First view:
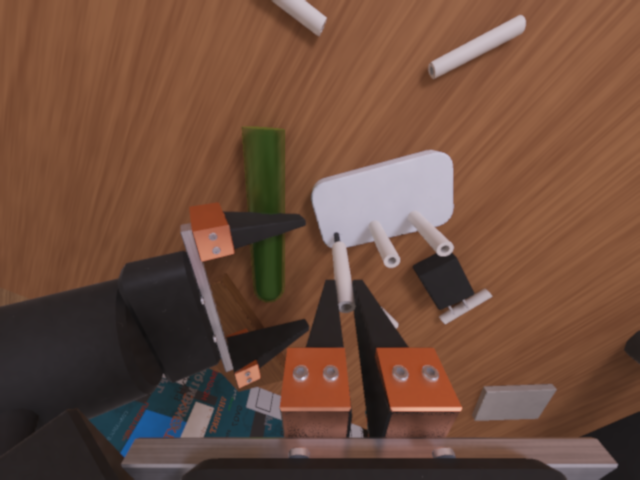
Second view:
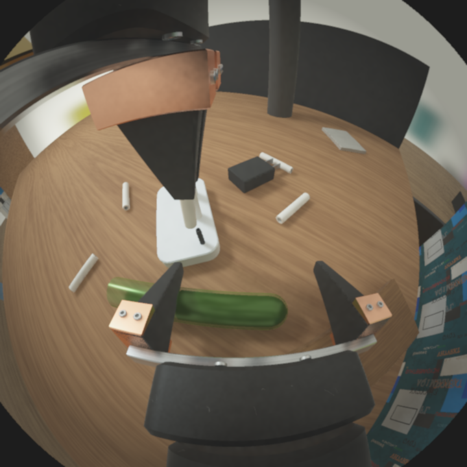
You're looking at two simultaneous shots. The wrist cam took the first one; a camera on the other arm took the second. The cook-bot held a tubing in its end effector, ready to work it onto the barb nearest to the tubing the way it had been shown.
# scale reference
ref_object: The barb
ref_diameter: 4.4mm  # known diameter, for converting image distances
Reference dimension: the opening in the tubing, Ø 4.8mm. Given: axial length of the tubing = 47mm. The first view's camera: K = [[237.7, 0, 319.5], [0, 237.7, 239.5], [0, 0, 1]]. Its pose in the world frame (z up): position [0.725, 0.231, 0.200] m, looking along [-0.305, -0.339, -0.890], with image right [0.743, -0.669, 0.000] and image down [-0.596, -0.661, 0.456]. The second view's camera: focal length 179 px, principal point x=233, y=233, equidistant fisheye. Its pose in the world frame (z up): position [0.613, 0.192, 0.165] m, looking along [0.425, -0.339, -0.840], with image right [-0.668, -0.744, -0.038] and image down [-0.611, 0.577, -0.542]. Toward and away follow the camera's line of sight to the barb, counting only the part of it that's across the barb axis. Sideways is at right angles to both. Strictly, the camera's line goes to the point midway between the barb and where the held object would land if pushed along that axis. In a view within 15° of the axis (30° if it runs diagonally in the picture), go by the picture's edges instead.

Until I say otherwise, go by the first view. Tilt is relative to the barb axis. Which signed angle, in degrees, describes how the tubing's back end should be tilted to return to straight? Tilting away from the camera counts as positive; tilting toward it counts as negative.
-7°
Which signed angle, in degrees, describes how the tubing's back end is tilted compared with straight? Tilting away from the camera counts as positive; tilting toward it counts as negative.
+7°
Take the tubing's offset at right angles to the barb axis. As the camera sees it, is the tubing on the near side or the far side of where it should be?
the near side
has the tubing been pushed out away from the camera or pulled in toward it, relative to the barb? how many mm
pulled in toward the camera, 3.6 mm
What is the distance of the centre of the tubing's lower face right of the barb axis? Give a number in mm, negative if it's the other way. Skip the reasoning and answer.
0.5
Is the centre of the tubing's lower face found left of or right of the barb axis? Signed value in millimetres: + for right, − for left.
0.5
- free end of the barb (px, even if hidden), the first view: x=338, y=246
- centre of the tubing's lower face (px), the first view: x=338, y=246
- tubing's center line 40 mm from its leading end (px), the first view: x=344, y=295
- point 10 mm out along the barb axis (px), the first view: x=339, y=254
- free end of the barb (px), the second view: x=198, y=229
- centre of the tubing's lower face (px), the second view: x=190, y=224
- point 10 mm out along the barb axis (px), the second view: x=195, y=221
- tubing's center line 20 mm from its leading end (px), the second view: x=187, y=204
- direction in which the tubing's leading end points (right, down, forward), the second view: [-0.09, 0.54, 0.83]
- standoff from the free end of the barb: 7.0 mm
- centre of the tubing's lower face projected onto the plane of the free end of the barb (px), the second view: x=193, y=229
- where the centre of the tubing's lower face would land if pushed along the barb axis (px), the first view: x=338, y=241
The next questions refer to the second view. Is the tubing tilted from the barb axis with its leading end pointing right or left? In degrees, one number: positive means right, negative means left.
-7
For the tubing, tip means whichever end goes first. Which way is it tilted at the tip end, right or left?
left
